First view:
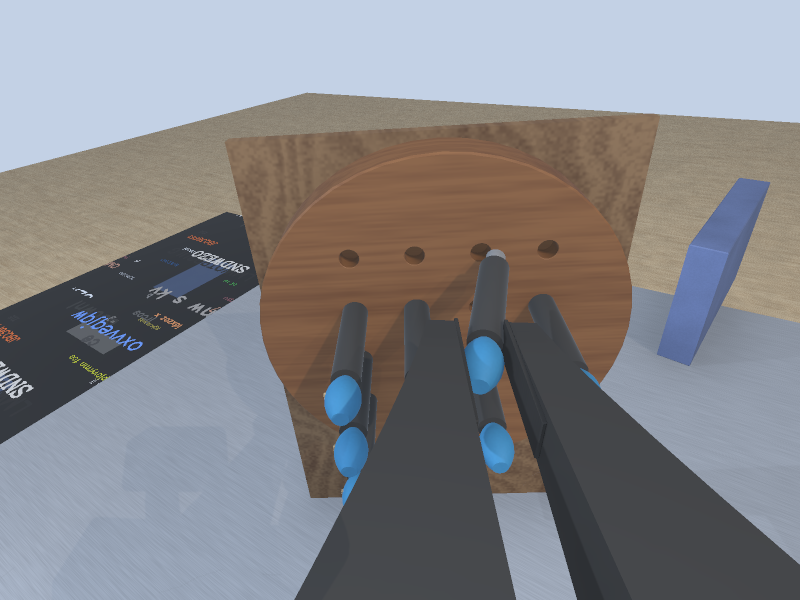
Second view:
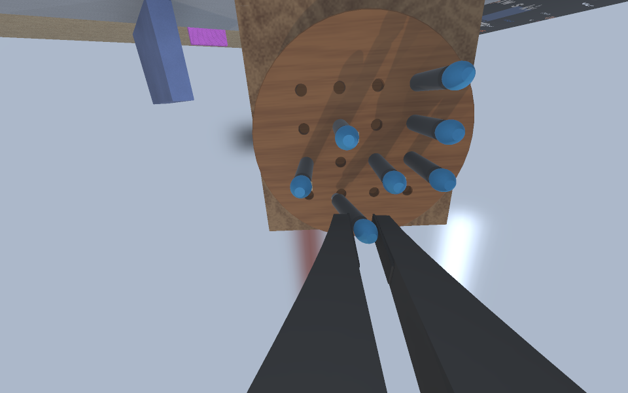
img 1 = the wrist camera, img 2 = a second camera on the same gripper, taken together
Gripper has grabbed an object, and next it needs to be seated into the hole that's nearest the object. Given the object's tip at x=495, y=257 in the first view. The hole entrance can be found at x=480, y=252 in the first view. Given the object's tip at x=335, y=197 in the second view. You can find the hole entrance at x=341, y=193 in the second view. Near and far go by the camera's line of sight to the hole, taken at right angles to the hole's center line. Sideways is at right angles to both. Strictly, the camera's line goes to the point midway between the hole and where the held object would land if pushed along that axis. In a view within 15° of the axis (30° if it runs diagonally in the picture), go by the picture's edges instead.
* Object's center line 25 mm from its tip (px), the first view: x=489, y=304
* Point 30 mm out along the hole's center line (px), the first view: x=497, y=305
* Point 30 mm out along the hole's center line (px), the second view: x=345, y=214
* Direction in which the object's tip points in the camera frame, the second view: [-0.20, -0.32, 0.93]
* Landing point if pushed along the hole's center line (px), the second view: x=335, y=194
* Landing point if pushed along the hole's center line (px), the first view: x=493, y=250
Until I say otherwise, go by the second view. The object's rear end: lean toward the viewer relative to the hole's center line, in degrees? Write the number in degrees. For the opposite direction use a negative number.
1.2
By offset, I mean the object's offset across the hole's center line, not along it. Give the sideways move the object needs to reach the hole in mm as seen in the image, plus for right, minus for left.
+4 mm
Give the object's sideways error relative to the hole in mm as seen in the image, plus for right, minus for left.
-4 mm
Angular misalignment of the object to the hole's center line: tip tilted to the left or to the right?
Left
